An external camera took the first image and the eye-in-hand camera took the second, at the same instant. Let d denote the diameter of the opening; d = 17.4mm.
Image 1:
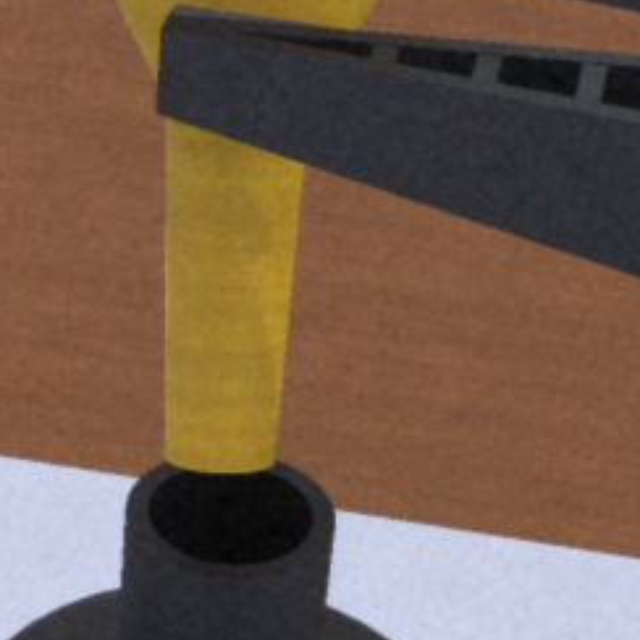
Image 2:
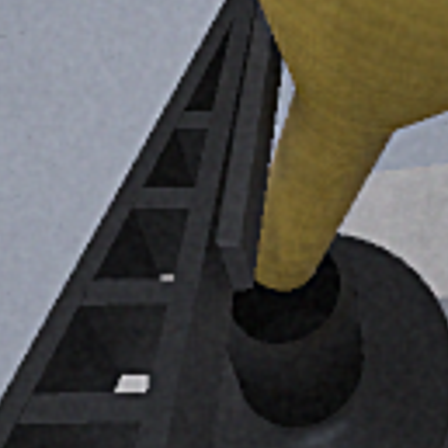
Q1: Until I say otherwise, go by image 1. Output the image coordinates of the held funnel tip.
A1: (219, 458)

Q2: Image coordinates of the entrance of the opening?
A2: (230, 513)

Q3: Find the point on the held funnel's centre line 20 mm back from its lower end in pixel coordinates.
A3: (229, 268)

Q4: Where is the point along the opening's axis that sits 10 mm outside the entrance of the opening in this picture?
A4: (237, 436)

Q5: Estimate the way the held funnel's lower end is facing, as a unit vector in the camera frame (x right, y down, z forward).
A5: [-0.03, 0.94, 0.33]

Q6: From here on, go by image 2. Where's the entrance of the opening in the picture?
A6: (284, 287)

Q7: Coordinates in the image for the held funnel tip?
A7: (280, 255)

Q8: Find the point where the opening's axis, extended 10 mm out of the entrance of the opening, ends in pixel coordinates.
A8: (276, 255)

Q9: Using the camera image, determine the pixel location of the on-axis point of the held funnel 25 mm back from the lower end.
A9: (326, 151)

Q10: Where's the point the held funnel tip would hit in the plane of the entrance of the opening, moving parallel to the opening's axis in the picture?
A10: (285, 277)

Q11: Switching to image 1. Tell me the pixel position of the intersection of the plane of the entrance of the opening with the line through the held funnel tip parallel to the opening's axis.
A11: (215, 510)

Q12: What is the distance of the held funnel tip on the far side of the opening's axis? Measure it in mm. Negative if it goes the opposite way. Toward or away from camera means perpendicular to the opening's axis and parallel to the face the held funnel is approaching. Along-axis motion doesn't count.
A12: 0.3

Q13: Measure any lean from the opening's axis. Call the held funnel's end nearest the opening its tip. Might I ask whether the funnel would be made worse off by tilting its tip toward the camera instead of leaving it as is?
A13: Yes

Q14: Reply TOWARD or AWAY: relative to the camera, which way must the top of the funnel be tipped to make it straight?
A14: TOWARD
